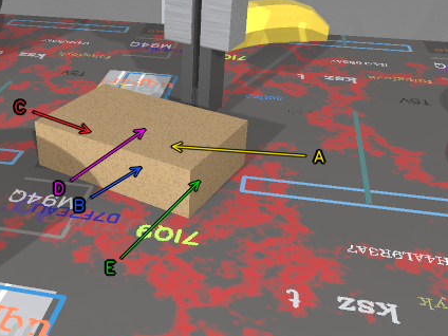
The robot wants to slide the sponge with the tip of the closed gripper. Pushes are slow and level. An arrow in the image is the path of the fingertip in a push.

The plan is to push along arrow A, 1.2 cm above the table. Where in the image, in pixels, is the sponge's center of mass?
(141, 143)

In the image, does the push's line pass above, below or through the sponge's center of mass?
Through it

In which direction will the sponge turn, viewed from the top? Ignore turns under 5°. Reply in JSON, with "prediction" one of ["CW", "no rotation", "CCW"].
{"prediction": "no rotation"}
